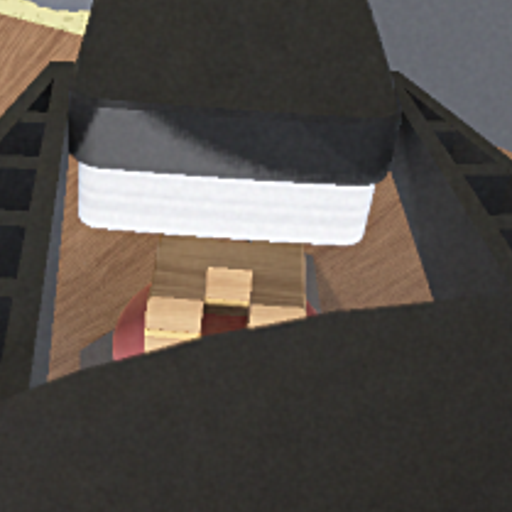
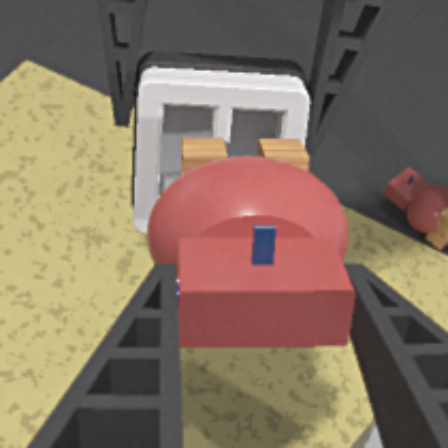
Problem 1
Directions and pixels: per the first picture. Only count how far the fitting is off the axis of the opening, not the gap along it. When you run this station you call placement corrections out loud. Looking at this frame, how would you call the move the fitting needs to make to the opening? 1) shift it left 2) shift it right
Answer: 1
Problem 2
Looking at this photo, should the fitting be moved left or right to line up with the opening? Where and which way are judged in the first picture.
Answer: It should be moved left.
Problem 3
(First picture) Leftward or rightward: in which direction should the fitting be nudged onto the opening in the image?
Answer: Leftward
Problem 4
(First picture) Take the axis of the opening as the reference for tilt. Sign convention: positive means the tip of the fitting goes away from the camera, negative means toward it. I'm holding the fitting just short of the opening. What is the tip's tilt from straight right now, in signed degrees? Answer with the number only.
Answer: 3
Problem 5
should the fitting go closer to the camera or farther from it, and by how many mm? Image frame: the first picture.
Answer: farther from the camera, 2.5 mm
